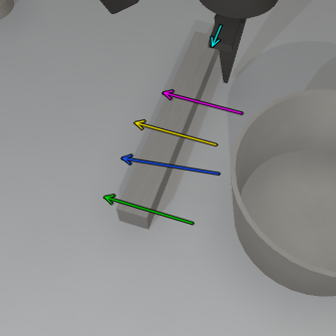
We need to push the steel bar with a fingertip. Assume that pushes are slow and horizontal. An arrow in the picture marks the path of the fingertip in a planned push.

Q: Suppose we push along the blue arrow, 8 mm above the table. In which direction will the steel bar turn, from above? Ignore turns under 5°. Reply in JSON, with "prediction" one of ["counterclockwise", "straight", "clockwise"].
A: {"prediction": "clockwise"}
